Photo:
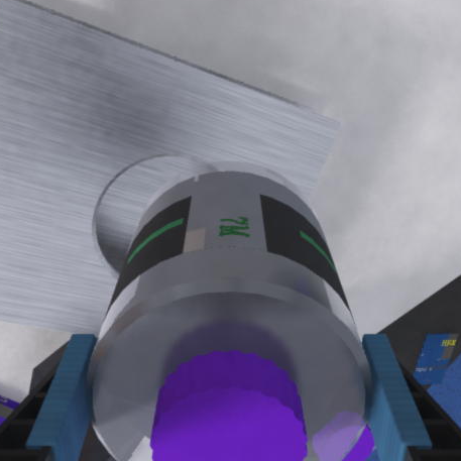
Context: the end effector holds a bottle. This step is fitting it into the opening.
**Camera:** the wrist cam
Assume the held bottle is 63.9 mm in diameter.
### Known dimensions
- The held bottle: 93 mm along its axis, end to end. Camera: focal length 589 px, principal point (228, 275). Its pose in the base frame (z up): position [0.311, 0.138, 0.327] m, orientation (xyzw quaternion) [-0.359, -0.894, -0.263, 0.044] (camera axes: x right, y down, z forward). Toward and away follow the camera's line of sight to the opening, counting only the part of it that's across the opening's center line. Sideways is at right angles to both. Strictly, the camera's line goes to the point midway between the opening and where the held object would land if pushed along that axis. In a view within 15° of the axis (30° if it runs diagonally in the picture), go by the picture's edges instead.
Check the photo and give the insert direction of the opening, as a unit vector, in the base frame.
[0.00, 0.00, -1.00]
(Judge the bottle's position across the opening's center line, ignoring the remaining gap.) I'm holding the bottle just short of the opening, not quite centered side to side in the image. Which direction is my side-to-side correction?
Leftward.
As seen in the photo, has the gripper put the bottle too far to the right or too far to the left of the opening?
It has put it too far to the right.
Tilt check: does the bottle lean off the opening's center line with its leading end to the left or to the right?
Right
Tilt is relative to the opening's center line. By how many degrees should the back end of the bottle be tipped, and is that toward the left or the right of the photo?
14°, toward the right.
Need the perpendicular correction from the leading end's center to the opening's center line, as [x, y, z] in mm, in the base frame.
[21.6, 17.2, 0.0]
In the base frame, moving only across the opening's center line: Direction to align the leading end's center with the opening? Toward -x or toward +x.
+x
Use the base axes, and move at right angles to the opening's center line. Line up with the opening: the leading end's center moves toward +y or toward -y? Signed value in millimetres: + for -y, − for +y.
-17.2
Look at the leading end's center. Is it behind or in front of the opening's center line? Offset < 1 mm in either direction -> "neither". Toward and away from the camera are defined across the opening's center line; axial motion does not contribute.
In front
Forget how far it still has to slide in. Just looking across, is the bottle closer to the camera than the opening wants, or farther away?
closer
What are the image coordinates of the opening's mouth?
(169, 228)
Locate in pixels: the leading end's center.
(228, 250)
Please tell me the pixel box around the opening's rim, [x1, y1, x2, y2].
[96, 157, 238, 291]
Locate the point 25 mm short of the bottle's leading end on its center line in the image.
(228, 285)
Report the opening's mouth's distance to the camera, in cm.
29.2 cm
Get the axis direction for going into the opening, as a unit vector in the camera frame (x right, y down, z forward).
[-0.27, -0.44, 0.86]
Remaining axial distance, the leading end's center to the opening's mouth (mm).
89.7 mm
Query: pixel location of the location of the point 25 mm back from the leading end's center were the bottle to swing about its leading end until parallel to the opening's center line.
(250, 282)
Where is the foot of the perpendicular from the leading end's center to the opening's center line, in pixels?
(214, 320)
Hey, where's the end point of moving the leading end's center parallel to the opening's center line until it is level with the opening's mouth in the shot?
(178, 173)
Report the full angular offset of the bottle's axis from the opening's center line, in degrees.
16°
